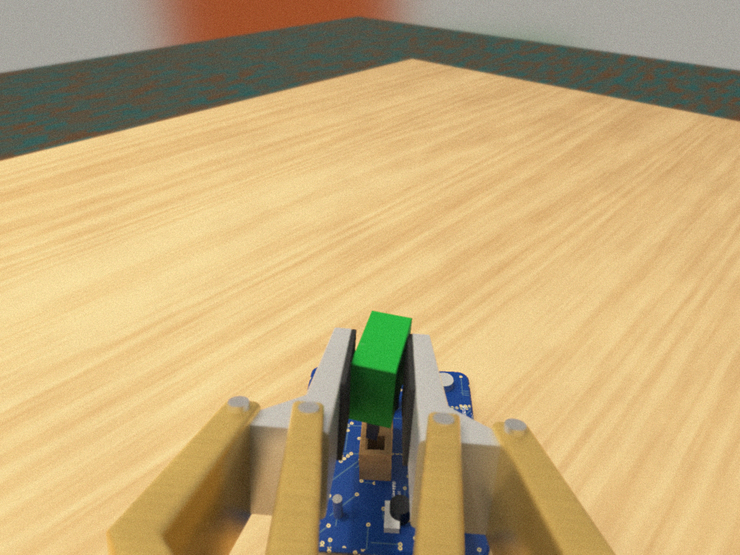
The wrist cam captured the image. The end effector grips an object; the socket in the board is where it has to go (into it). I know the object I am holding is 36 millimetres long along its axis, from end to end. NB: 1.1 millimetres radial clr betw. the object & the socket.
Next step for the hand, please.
Swing the object's back end 2.7° left, pivoting on its tip. Turn it 10.2° counterclockwise, as seen from its back end. Shift the object 2.6 mm away from the camera. Then push it straight in.
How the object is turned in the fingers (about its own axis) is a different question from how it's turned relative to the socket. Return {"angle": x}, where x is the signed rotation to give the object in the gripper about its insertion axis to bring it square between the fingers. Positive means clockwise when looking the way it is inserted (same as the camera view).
{"angle": -10.2}
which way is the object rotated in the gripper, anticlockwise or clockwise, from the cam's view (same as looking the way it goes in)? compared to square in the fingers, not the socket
clockwise
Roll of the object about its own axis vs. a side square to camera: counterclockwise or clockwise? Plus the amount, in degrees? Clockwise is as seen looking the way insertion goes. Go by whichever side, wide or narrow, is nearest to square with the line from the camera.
9.9° clockwise
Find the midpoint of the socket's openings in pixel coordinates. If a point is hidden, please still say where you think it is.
(377, 426)
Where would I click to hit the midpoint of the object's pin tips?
(376, 420)
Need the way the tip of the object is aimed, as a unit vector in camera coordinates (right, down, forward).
[-0.04, 0.82, 0.57]
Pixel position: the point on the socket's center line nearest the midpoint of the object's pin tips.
(377, 414)
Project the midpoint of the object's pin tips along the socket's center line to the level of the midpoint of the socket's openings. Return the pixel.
(376, 433)
